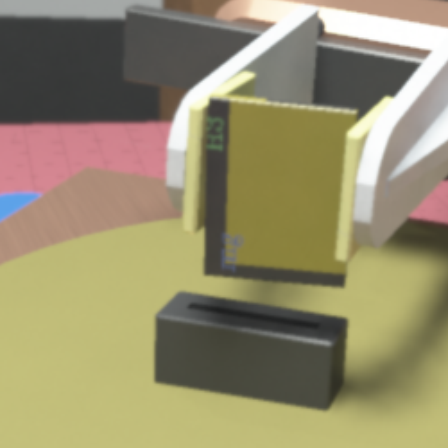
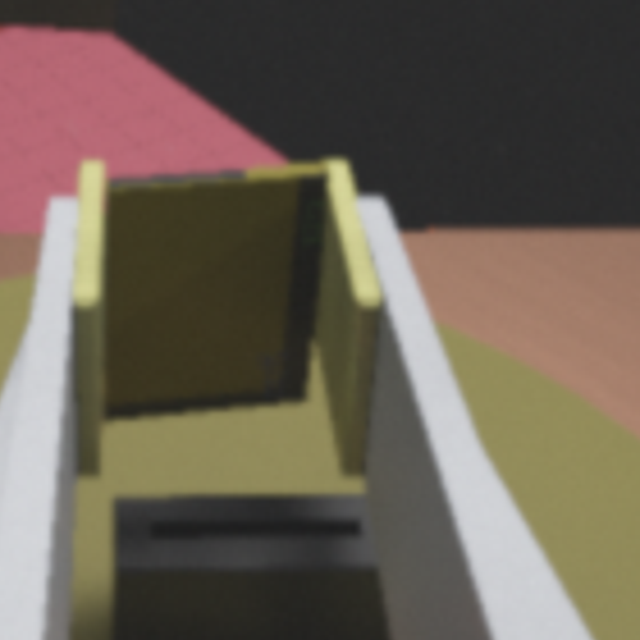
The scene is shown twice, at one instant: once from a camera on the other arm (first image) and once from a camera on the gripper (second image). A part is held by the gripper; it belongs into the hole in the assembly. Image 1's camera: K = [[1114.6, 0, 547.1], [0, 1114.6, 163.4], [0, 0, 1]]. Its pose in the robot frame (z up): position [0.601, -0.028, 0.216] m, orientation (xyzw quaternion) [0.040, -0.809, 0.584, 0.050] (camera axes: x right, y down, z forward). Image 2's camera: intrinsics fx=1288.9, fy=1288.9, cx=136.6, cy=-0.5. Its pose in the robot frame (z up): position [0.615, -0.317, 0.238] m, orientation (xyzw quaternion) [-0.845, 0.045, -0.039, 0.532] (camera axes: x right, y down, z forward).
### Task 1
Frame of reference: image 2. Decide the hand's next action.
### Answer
Twist the part 8° clockwise, as seen from its top. Move the part 0.0068 m right and 0.0064 m toward the camera. Then slide it straight in.
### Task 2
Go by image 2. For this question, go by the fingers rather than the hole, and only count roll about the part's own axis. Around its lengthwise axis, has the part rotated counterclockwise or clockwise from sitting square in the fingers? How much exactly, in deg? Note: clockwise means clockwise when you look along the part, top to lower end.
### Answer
counterclockwise, 9°
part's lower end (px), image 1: (275, 279)
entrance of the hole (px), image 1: (253, 315)
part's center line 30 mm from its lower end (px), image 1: (282, 114)
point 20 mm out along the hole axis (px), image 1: (258, 214)
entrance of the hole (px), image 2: (256, 528)
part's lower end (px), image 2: (204, 407)
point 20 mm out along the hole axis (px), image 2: (267, 394)
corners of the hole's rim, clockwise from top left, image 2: (149, 521), (359, 519), (363, 536), (150, 538)
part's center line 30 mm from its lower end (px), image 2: (218, 190)
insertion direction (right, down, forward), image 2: [-0.02, 0.90, 0.43]
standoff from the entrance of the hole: 0.0114 m
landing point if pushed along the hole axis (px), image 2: (200, 480)
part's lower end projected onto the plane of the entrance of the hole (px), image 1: (271, 338)
